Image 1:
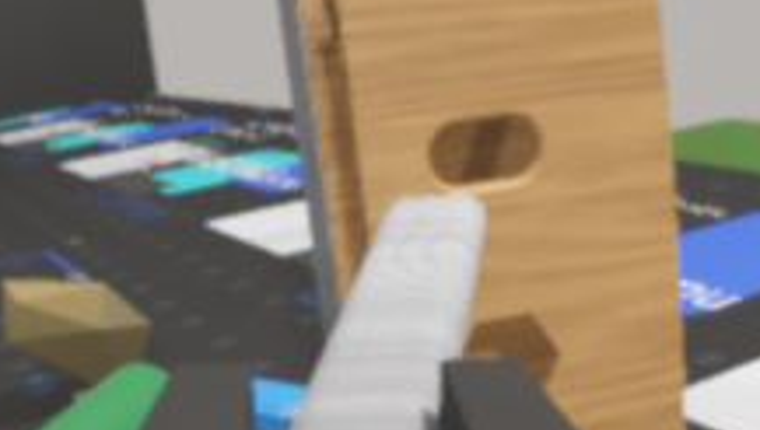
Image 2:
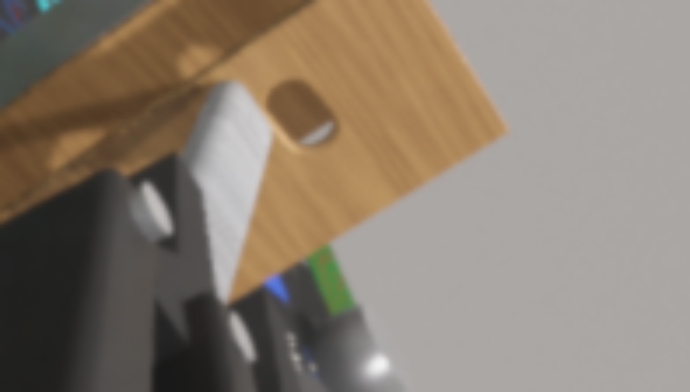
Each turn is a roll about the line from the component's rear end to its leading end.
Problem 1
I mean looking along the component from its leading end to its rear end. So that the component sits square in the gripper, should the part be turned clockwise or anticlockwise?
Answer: Anticlockwise
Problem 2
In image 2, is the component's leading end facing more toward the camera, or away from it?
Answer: Away
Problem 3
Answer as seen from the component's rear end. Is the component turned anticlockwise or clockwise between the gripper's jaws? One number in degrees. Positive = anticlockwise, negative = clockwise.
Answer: 7.1
